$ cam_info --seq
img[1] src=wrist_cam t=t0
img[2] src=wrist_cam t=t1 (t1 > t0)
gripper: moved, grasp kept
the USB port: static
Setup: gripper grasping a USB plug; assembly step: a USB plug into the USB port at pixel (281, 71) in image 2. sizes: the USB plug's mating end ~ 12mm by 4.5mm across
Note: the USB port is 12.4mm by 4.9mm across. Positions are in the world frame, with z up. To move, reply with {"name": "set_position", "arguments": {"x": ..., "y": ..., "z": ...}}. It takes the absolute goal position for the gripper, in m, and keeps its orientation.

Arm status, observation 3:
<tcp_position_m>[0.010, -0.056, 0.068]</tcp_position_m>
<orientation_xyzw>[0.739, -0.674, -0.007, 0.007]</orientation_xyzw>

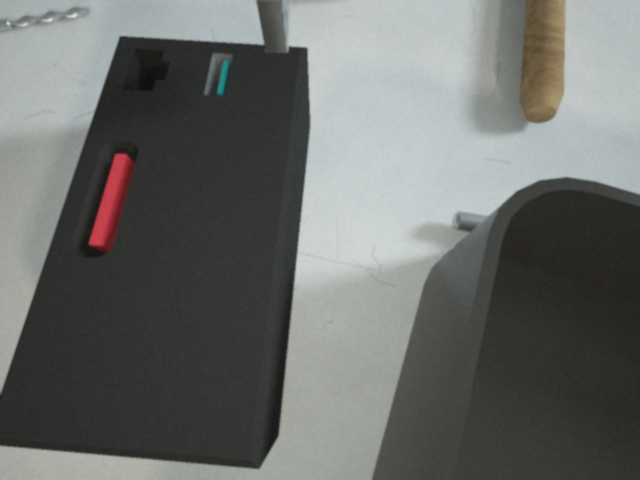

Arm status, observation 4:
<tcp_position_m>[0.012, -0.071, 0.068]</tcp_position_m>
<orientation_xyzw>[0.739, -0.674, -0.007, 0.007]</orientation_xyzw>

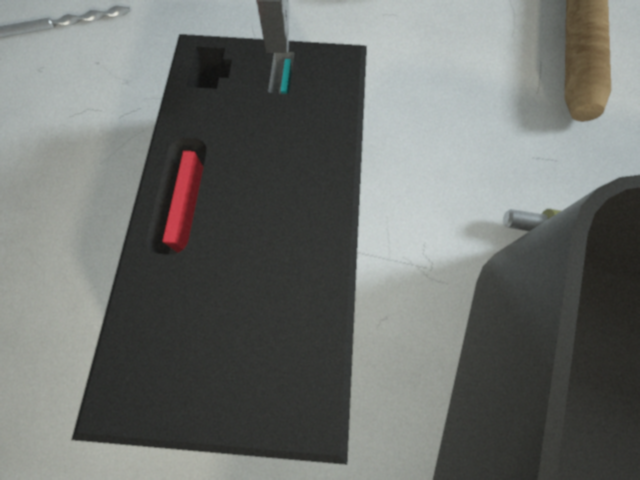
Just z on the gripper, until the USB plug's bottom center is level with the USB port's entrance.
{"name": "set_position", "arguments": {"x": 0.012, "y": -0.071, "z": 0.055}}

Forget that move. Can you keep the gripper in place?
{"name": "set_position", "arguments": {"x": 0.012, "y": -0.071, "z": 0.068}}
